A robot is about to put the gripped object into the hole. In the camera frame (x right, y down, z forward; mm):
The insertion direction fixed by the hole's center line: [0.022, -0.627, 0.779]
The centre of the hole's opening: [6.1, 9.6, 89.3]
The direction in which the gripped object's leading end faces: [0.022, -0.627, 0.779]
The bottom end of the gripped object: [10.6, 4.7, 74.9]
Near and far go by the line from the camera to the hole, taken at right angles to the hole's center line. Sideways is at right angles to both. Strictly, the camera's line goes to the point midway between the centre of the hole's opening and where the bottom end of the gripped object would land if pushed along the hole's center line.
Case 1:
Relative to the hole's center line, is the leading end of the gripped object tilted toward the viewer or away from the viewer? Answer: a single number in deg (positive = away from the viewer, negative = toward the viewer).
0.0
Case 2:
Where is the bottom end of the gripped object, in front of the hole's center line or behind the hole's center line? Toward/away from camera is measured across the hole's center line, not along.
In front
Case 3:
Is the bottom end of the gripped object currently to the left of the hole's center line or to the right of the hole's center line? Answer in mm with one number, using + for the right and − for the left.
6.3
